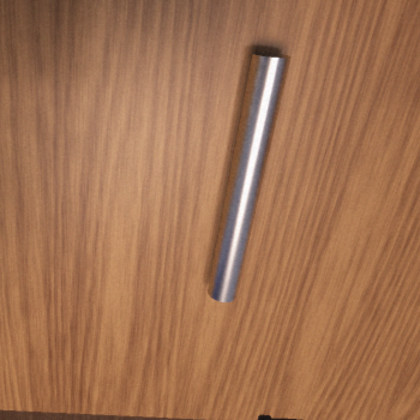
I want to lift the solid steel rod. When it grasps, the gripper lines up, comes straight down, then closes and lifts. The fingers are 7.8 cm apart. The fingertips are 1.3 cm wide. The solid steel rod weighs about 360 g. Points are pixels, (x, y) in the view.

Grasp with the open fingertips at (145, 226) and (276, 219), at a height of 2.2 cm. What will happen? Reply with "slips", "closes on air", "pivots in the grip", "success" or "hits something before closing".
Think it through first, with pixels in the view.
Way in: clear.
Between the pads: nothing. They close 0.2 cm short of it.
Answer: closes on air
